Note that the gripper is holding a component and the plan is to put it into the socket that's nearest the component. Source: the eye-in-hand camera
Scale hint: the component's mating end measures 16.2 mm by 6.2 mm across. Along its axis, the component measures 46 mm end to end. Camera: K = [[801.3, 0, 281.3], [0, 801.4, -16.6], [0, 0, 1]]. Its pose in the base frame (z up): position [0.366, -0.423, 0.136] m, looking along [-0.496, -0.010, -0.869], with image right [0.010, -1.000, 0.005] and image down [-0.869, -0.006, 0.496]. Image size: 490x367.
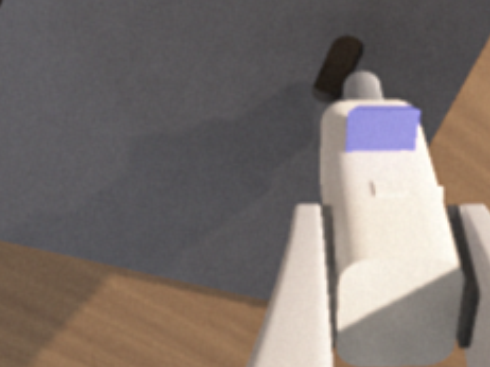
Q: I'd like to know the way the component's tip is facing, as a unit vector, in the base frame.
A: [-0.06, 0.01, -1.00]

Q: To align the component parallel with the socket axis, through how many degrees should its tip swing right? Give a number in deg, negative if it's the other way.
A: 1.3

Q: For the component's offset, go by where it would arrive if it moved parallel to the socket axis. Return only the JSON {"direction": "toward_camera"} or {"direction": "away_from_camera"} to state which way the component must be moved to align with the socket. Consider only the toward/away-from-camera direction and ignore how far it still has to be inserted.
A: {"direction": "toward_camera"}

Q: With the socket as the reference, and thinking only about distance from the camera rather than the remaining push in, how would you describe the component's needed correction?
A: Closer to the camera

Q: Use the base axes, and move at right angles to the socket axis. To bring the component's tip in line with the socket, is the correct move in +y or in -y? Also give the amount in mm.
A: +y, 3 mm

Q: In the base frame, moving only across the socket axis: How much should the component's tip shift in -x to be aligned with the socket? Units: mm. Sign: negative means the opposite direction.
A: -1

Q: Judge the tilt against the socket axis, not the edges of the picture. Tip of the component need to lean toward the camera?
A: Yes

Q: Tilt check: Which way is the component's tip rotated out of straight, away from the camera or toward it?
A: The tip is rotated 3.2° away from the camera.

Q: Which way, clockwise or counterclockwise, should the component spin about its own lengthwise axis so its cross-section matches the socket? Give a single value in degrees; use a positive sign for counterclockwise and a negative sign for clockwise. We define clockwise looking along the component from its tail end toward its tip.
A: -18.8

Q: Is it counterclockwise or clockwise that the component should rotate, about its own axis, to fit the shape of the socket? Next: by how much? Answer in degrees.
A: Clockwise, 18.8°

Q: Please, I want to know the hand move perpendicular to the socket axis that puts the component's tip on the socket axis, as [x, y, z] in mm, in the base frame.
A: [1.3, 3.5, 0.0]

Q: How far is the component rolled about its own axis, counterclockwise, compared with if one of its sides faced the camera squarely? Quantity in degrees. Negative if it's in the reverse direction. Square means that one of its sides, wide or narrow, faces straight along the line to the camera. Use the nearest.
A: -11.1

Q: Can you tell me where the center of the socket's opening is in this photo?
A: (337, 70)

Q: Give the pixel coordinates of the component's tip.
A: (360, 107)

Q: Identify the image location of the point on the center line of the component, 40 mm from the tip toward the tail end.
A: (391, 279)

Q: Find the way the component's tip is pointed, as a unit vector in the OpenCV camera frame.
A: [-0.02, -0.44, 0.90]

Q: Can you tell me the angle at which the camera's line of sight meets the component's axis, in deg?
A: 35.7°

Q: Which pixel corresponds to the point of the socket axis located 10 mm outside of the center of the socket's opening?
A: (341, 103)

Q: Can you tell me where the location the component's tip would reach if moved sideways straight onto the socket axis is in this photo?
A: (341, 101)

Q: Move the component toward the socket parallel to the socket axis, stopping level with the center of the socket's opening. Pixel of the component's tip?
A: (355, 75)

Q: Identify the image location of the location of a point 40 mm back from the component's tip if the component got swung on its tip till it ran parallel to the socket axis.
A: (386, 291)
